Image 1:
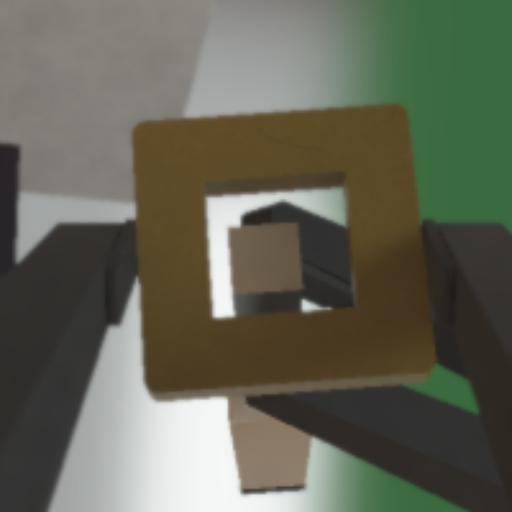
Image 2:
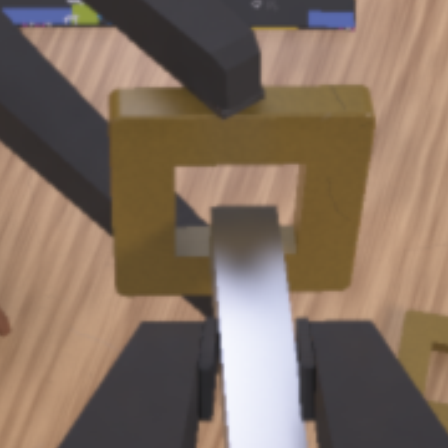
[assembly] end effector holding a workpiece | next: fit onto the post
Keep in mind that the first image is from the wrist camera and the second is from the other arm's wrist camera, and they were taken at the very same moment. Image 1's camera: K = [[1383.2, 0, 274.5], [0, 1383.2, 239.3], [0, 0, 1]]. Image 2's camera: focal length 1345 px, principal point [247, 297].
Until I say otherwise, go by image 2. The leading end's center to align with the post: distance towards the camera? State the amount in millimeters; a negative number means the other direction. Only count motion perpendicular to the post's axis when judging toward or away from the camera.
-1.6

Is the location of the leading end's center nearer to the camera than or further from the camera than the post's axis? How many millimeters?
Nearer, 1.6 mm

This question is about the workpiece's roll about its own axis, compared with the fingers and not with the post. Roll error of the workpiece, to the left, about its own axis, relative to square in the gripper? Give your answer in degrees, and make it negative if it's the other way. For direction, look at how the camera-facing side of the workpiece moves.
-4

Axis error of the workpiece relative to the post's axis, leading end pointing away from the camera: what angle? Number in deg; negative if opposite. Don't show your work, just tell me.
0
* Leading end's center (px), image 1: [279, 257]
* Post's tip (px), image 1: [264, 258]
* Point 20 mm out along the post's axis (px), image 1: [262, 193]
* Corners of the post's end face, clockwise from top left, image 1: [227, 227], [297, 222], [303, 289], [231, 294]
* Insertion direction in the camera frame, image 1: [0.00, 0.31, 0.95]
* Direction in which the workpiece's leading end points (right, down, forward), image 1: [0.00, 0.31, 0.95]
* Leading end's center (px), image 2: [238, 212]
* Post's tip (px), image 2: [242, 228]
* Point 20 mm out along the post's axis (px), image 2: [231, 114]
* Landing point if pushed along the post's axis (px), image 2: [239, 219]
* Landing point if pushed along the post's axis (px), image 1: [279, 260]

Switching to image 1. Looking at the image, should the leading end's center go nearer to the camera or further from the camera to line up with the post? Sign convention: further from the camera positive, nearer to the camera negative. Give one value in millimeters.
0.3

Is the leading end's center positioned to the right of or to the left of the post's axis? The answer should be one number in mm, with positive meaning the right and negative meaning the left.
1.6

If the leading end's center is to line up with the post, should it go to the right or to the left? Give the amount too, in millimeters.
Left, 1.6 mm
